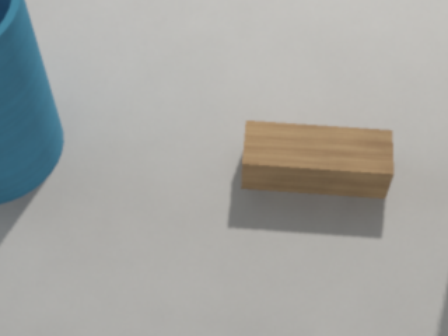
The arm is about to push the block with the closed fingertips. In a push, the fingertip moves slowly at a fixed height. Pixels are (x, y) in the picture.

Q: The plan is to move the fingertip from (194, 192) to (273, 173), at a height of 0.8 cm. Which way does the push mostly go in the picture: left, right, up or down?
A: right

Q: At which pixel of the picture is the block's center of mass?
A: (316, 159)

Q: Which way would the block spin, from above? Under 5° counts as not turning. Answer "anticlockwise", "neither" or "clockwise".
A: neither
